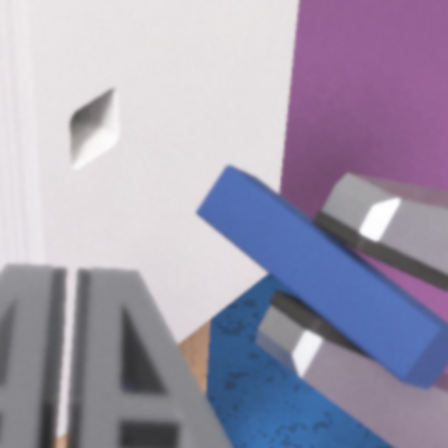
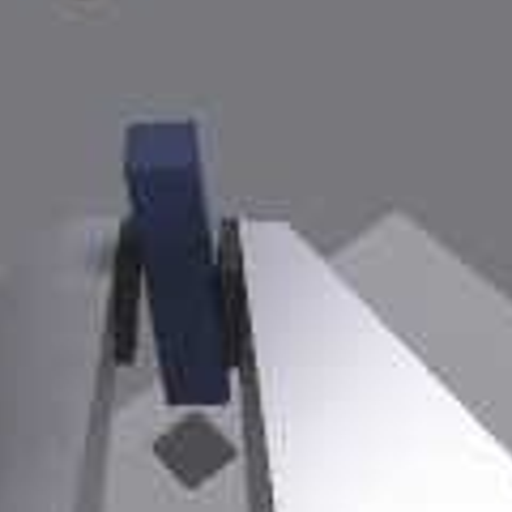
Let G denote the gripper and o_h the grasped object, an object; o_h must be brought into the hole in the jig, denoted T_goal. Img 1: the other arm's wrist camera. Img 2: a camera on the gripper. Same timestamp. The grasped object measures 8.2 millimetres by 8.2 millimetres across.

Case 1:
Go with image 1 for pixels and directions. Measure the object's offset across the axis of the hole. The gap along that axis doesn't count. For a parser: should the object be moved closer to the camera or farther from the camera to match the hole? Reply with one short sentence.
It should be moved closer to the camera.

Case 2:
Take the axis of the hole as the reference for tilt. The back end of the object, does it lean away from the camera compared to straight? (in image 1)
No

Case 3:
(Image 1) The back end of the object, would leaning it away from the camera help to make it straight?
Yes

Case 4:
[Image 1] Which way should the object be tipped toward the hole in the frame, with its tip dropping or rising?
dropping
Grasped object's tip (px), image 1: [226, 195]
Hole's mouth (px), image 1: [94, 128]
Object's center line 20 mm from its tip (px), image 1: [324, 272]
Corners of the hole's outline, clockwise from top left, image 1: [70, 116], [116, 87], [116, 140], [73, 169]
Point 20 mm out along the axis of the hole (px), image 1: [199, 185]
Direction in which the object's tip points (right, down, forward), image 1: [-0.57, -0.61, 0.55]
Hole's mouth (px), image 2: [192, 449]
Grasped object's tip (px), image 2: [198, 379]
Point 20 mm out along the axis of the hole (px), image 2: [195, 368]
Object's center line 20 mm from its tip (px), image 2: [180, 269]
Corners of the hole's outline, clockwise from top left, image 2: [146, 445], [195, 408], [239, 454], [189, 493]
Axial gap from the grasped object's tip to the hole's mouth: 23 mm
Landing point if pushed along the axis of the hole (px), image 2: [195, 472]
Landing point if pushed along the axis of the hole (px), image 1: [107, 131]

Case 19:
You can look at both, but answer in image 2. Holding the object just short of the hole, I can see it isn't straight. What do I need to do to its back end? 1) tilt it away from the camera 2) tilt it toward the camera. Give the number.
2

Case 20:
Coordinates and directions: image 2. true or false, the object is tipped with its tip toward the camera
true

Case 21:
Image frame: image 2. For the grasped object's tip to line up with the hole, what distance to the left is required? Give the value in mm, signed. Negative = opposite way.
0
